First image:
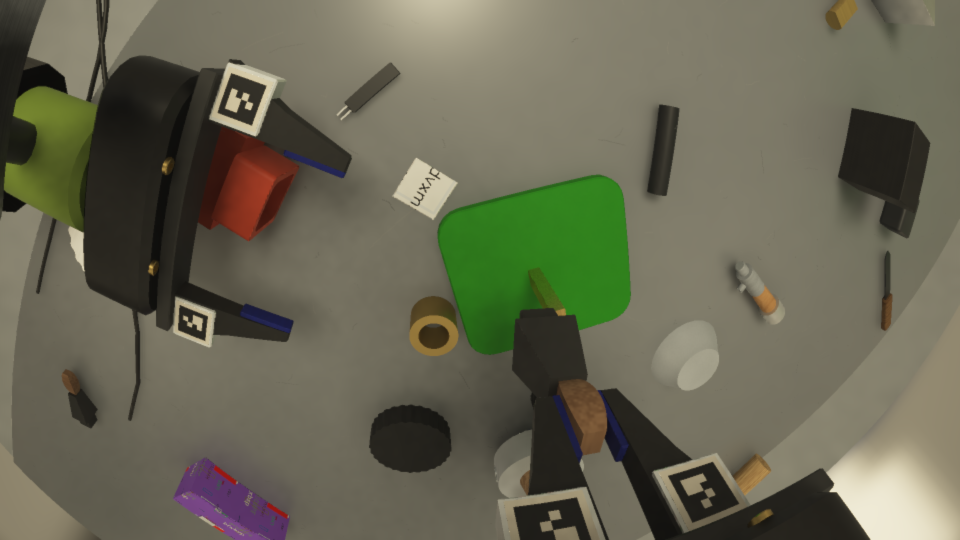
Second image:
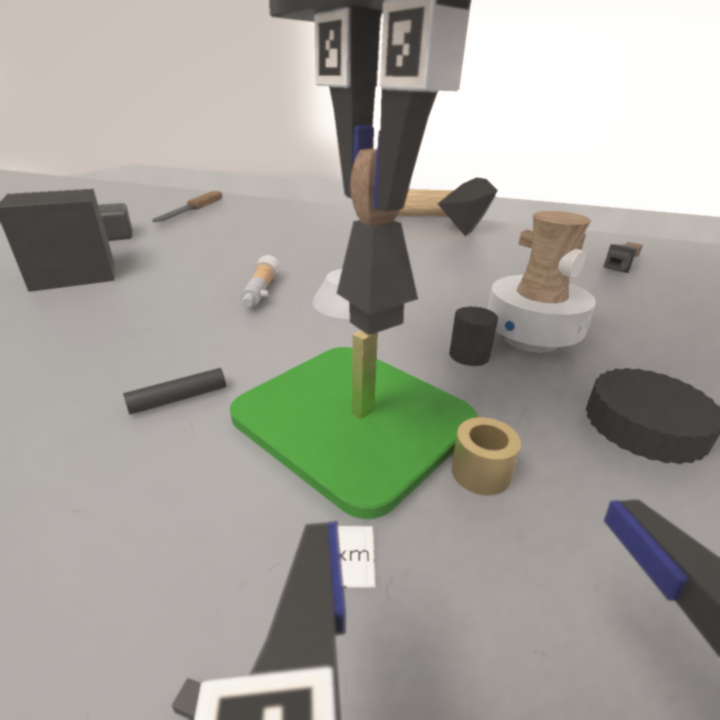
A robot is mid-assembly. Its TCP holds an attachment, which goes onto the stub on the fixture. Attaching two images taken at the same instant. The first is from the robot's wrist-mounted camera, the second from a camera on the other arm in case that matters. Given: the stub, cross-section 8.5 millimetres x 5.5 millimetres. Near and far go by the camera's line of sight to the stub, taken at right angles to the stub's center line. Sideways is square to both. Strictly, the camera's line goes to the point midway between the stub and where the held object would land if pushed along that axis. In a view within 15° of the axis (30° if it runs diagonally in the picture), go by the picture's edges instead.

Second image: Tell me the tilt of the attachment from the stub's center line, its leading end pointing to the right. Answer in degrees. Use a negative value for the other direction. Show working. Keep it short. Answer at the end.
Leading end at (376, 323)
30 mm back along its center line: (377, 235)
If it were straight, that would be at (380, 235)
The difference has a component of 3.3 px to the left
At about 3.28 px/mm, that's 3.3 / 3.28 = 1.0 mm
Its tail end leans asin(1.0 / 30) = 2° that way, so its leading end points to the right
Answer: 2
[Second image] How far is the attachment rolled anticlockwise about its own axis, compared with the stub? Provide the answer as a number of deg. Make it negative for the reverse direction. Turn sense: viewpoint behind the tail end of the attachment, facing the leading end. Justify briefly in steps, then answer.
Across its leading end, its midline runs from (358, 329) to (394, 317)
Matched to the stub, that would run from (361, 331) to (390, 315)
So it's rolled about 14° clockwise
Answer: -14
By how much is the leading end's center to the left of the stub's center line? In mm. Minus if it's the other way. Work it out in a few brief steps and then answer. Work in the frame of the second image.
Leading end at (376, 323), stub at (365, 332)
Gap along the axis ≈ 10.6 mm
Pushed straight on, it lands at (375, 350)
Its miss has a component of 10.5 px to the right
Scale that way ≈ 2.74 px/mm
Offset = 10.5 / 2.74 = 3.8 mm
Answer: -3.8
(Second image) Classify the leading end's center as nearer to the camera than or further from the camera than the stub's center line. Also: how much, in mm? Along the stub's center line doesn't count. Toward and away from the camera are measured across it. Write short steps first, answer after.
The second image: leading end at (376, 323), stub at (365, 332)
The first image: leading end at (535, 327), stub at (559, 319)
Let g be the gap along the axis, d the offset away from the second image's camera, and s the offset to the right in the second image
s ≈ 3.8 mm
In the second image it looks 3.4 mm out along the axis: 0.88 g + 0.47 d - 0.01 s = 3.4
In the first image it looks -1.6 mm out along the axis: 0.6 g + 0.74 d + 0.32 s = -1.6
Solving: g = 10.5 mm, d = -12.3 mm
Answer: nearer, 12.3 mm
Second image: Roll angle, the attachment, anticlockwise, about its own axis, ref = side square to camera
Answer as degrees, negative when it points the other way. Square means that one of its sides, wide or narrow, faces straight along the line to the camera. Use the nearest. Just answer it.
35
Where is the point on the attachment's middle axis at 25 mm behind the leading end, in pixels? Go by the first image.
(557, 371)
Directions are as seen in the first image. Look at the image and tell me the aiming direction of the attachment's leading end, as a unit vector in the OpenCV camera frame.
[-0.13, -0.38, 0.92]
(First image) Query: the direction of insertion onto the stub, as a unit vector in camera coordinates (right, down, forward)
[-0.12, -0.41, 0.90]
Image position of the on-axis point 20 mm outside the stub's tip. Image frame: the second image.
(366, 283)
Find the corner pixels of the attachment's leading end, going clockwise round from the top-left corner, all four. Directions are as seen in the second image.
(348, 322), (383, 311), (404, 323), (368, 336)
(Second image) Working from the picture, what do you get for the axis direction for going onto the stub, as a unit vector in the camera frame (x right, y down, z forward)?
[-0.02, 0.85, 0.53]
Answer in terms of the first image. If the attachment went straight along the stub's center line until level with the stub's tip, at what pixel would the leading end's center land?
(528, 312)
